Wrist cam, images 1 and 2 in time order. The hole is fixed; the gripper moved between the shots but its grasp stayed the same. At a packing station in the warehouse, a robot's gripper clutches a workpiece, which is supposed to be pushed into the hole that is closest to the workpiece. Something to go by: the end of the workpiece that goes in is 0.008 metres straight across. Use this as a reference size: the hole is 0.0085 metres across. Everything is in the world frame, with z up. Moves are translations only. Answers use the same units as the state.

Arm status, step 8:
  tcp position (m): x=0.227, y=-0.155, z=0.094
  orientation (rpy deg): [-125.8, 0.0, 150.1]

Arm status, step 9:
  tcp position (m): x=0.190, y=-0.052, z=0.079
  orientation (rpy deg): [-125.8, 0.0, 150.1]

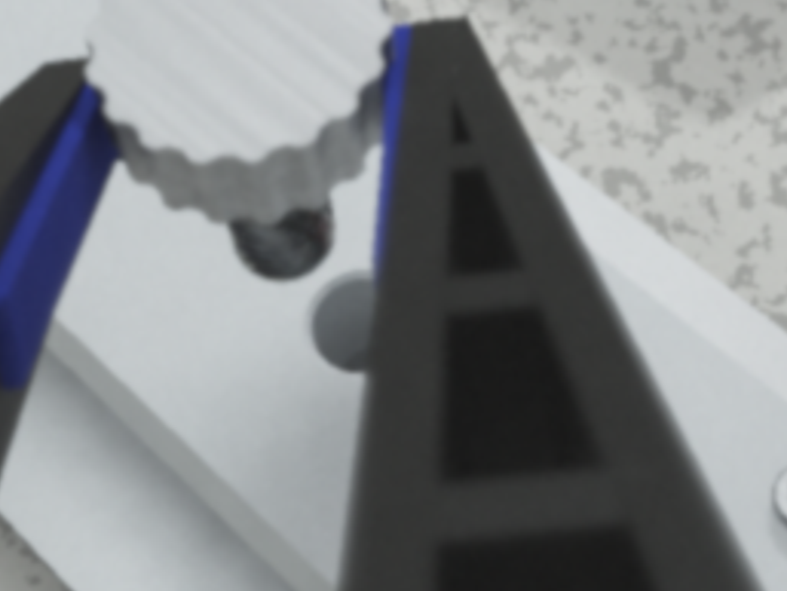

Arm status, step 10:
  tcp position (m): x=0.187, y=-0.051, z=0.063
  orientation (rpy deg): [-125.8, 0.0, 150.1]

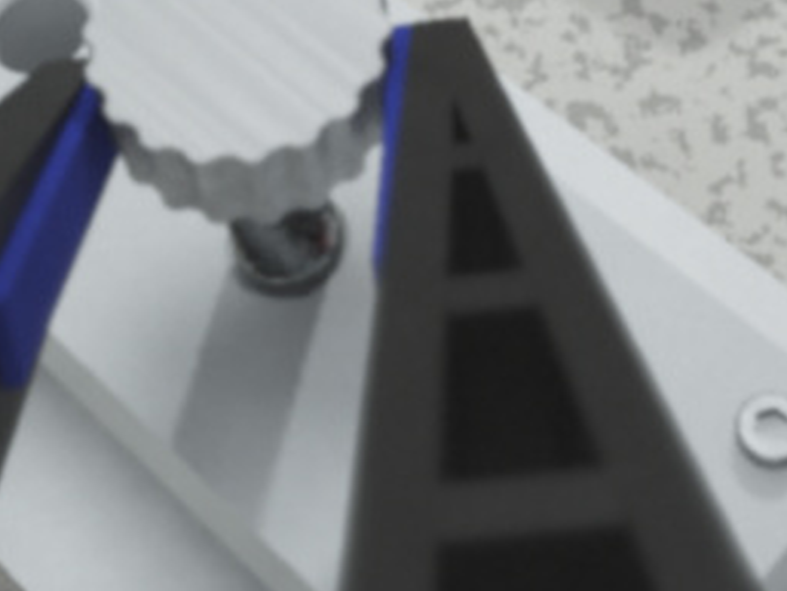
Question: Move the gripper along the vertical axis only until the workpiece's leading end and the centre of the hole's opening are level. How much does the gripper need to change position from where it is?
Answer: x=0.000, y=0.000, z=-0.001
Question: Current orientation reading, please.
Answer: [-125.8, 0.0, 150.1]
